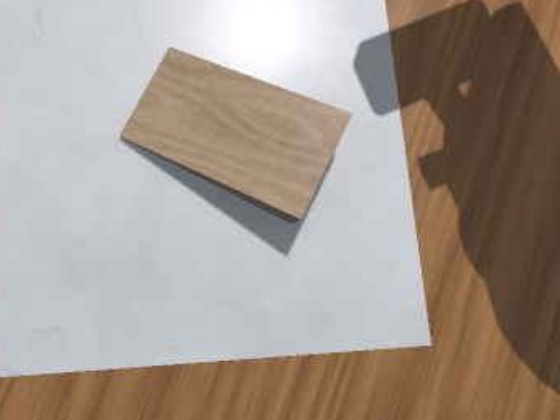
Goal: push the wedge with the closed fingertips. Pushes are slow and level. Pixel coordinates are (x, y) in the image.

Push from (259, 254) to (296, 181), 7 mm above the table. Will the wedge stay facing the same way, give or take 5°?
No
